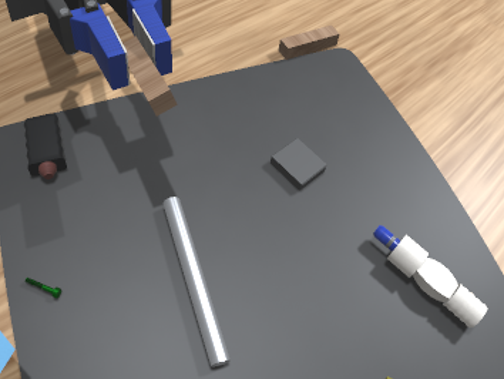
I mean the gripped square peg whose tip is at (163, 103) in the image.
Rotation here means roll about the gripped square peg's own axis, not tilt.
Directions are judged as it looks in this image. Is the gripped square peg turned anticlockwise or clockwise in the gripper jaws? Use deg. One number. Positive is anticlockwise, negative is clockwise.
17
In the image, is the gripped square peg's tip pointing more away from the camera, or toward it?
toward
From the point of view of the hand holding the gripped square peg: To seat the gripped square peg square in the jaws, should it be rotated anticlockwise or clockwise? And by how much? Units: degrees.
anticlockwise, 17°
